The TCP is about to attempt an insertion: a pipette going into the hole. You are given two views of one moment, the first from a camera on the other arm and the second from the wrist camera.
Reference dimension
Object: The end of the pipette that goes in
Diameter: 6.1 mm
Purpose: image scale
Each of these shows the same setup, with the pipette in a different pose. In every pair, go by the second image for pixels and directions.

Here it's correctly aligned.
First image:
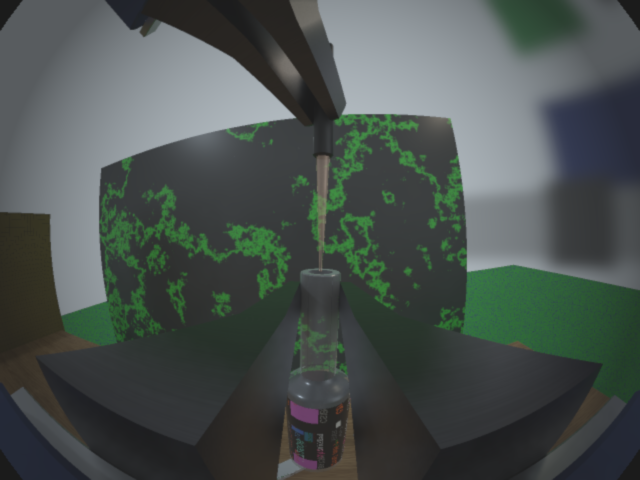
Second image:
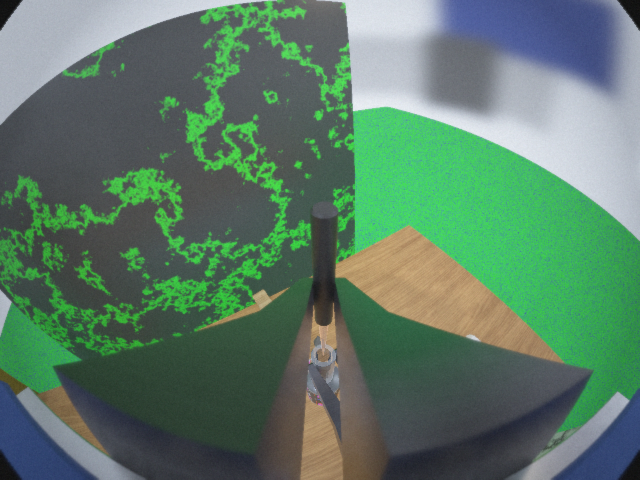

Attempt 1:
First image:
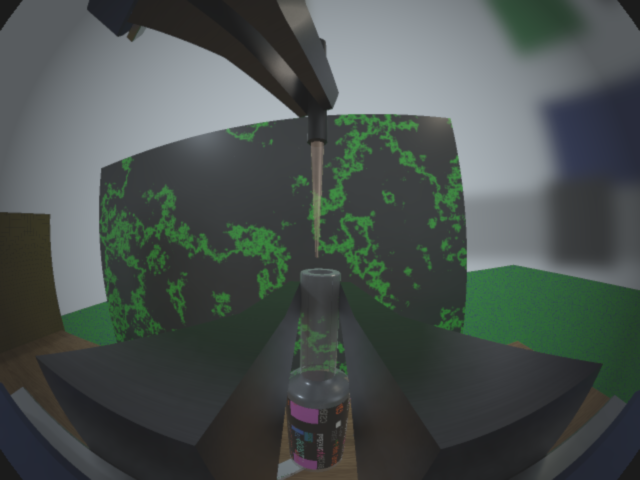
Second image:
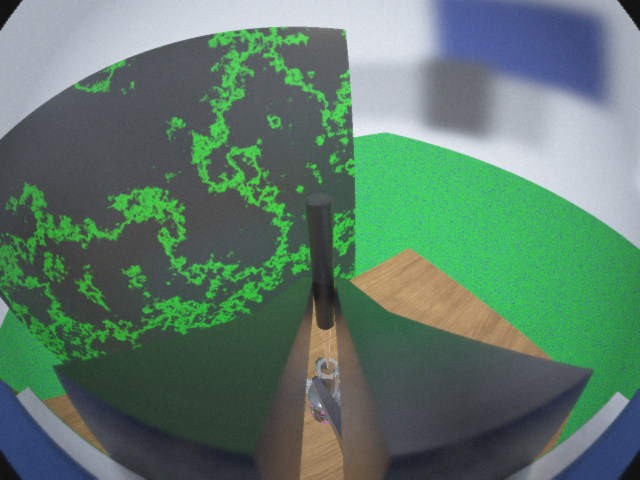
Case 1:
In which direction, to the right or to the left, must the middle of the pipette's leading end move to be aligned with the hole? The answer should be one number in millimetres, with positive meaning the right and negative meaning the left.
0.1

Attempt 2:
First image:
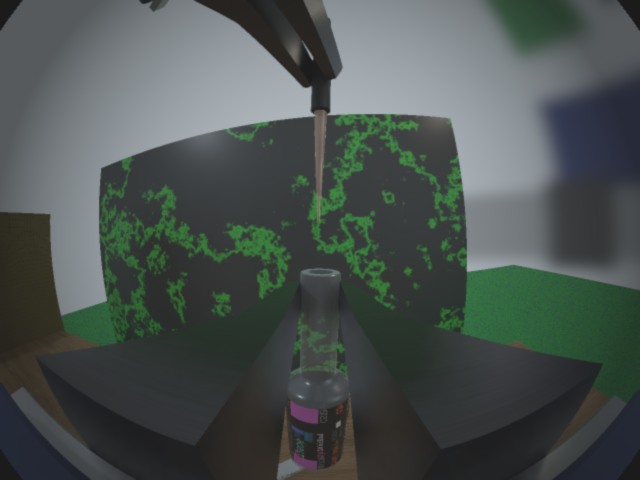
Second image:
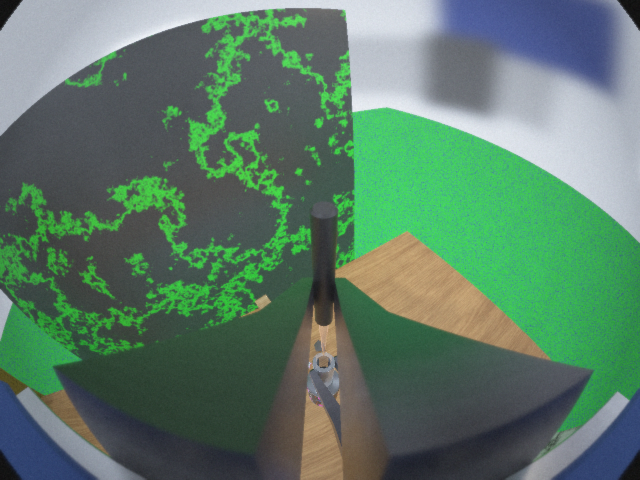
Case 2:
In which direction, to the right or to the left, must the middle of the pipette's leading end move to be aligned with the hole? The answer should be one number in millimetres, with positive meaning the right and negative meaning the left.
0.1
